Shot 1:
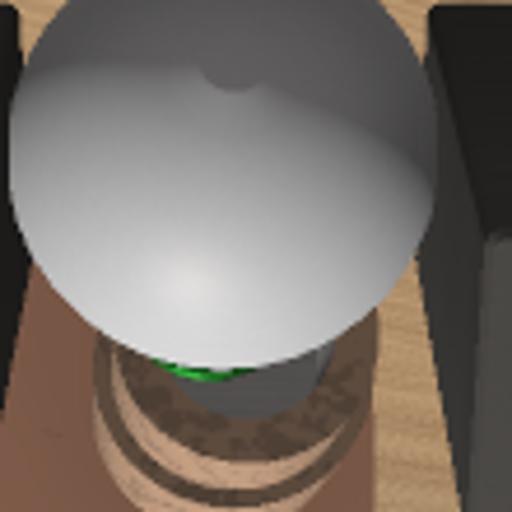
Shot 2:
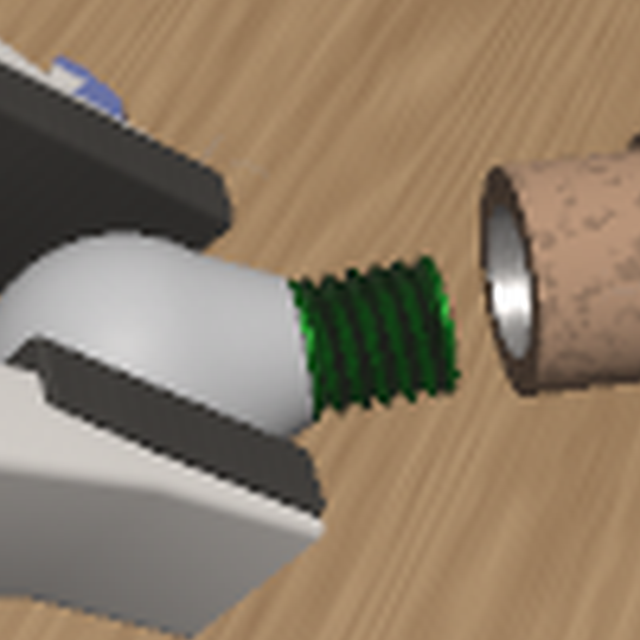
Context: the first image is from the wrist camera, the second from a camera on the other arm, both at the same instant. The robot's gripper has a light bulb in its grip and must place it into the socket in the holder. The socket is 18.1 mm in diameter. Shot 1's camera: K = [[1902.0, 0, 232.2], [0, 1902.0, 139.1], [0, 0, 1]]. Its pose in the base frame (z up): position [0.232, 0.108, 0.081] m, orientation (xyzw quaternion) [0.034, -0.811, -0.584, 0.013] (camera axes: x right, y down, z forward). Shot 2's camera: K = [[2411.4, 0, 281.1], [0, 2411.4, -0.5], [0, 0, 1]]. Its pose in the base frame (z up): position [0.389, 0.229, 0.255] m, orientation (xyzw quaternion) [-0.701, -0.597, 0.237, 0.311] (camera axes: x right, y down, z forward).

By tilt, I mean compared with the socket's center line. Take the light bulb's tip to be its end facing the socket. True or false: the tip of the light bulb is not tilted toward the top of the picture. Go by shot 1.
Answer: True
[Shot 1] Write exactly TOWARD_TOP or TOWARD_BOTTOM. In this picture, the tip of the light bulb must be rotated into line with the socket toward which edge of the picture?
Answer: TOWARD_TOP
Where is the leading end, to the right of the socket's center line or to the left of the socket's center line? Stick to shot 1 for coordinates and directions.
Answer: Left
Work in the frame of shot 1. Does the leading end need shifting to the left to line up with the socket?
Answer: No
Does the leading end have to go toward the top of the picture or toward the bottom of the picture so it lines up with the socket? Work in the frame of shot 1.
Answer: Down
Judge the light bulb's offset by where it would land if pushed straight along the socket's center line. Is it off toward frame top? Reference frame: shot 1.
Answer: Yes
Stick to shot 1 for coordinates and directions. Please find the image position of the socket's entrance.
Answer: [246, 329]
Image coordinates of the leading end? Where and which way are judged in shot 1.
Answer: [207, 299]
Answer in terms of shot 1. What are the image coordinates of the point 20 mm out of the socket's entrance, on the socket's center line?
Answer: [263, 280]
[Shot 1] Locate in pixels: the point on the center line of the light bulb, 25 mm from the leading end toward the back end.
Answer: [217, 207]
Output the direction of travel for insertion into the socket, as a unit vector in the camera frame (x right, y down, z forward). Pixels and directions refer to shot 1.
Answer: [-0.07, 0.32, 0.95]
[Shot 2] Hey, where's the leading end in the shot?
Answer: [442, 323]
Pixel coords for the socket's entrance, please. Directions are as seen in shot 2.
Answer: [508, 280]
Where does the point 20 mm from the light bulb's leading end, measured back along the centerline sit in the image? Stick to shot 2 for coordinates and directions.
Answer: [271, 355]
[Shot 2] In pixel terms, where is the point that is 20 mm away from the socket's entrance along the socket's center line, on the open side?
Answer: [340, 300]
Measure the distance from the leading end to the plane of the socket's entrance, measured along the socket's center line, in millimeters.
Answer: 8.9
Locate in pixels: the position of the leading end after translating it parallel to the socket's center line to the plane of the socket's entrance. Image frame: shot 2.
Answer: [517, 315]
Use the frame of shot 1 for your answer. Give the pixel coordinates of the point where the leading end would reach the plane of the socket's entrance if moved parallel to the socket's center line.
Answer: [202, 320]
